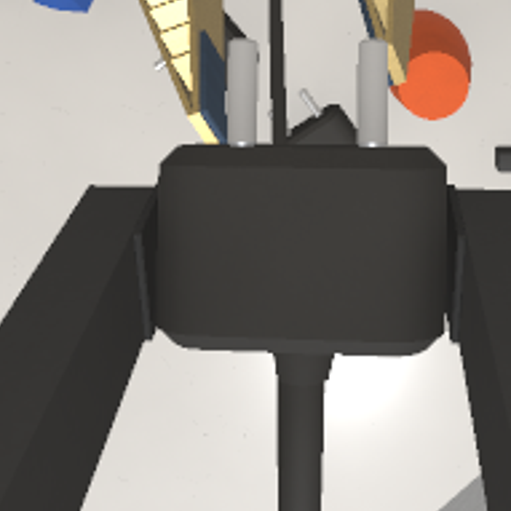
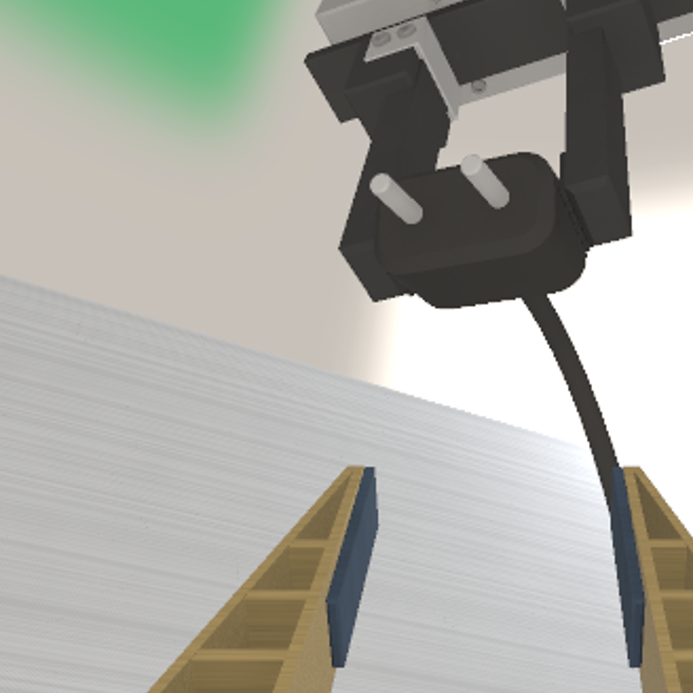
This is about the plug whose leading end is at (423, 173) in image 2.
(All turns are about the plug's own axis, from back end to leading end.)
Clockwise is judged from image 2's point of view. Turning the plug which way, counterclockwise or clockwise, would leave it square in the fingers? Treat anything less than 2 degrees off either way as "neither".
Counterclockwise
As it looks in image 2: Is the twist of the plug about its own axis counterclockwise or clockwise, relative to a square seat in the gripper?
Clockwise
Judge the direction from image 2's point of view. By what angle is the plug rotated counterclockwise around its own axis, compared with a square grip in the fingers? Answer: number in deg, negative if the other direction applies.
-5
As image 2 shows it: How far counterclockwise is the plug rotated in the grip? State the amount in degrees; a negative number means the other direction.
-5
